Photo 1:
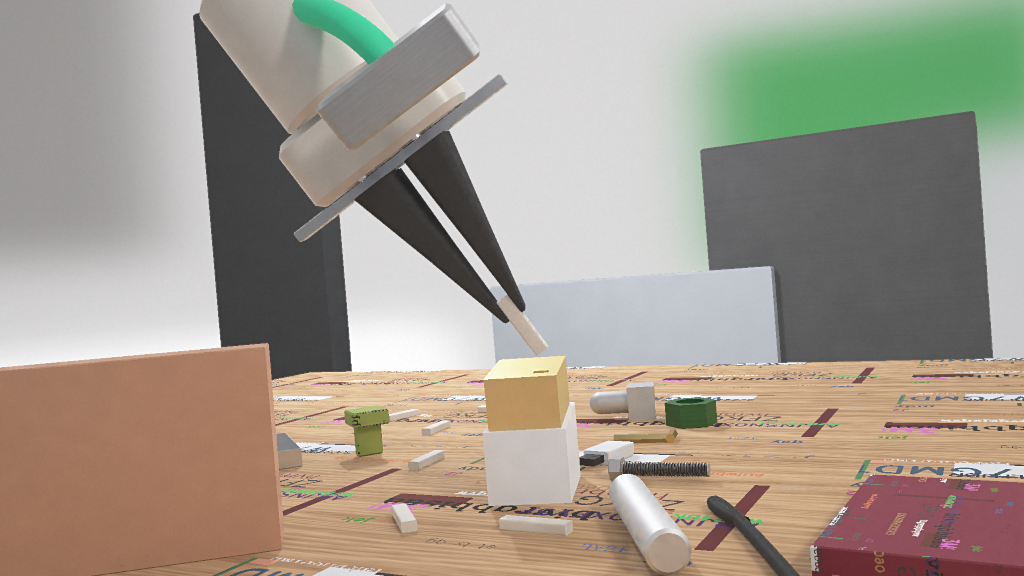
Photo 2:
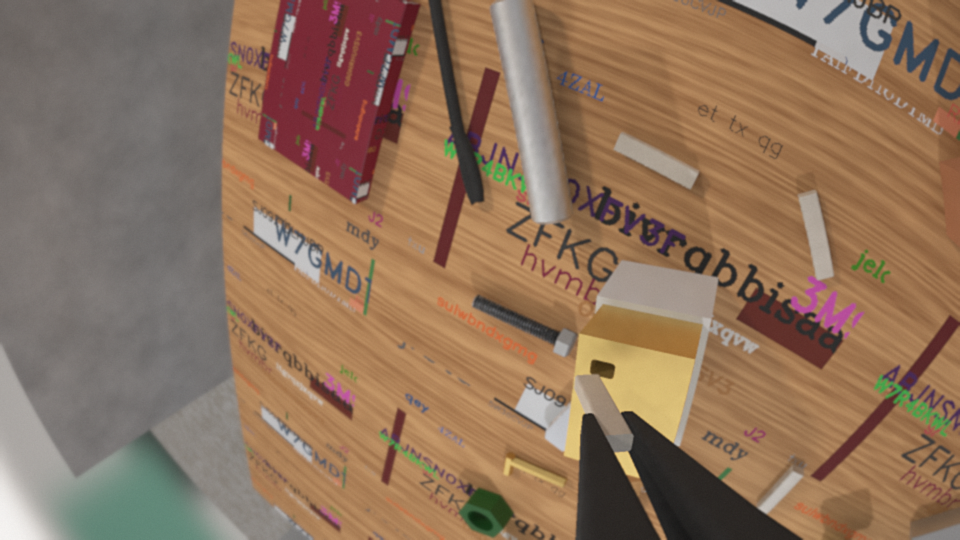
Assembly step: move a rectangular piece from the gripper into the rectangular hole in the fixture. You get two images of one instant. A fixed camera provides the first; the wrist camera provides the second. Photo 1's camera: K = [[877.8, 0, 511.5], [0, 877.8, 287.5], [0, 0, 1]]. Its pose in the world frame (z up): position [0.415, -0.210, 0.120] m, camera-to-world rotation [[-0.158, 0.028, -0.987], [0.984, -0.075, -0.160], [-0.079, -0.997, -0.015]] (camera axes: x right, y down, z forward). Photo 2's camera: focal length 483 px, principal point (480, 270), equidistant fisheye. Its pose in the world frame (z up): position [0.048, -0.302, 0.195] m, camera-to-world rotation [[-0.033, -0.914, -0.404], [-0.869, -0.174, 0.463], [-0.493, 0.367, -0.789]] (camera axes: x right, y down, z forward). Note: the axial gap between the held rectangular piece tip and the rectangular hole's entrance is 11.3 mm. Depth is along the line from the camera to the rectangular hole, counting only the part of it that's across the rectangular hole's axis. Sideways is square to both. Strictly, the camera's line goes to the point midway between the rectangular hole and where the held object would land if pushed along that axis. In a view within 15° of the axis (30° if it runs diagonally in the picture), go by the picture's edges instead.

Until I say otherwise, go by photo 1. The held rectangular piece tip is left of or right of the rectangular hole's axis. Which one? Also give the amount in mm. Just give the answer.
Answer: right, 1.6 mm
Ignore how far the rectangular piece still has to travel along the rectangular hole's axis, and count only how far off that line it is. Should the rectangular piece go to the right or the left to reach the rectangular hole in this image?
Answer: The left
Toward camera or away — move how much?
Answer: 1.1 mm away from the camera.
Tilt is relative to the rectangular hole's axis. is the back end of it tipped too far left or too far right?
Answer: left
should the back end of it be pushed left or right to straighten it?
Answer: right
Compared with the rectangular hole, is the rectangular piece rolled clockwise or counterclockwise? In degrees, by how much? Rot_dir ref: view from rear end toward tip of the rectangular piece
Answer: counterclockwise, 2°
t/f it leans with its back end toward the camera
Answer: true
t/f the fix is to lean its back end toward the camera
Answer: false
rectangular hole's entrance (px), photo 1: (540, 371)
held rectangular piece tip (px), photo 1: (542, 350)
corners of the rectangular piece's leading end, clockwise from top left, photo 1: (536, 353), (548, 345), (547, 348), (535, 356)
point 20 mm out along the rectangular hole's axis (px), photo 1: (537, 334)
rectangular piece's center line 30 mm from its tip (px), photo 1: (508, 305)
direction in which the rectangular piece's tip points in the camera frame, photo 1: [0.60, 0.79, 0.11]
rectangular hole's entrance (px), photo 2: (602, 369)
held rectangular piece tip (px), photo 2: (586, 382)
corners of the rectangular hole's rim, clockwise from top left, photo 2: (591, 358), (615, 364), (613, 380), (589, 374)
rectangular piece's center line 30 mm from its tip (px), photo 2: (612, 433)
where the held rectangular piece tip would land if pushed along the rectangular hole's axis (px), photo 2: (597, 365)
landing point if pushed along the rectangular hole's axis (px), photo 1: (544, 371)
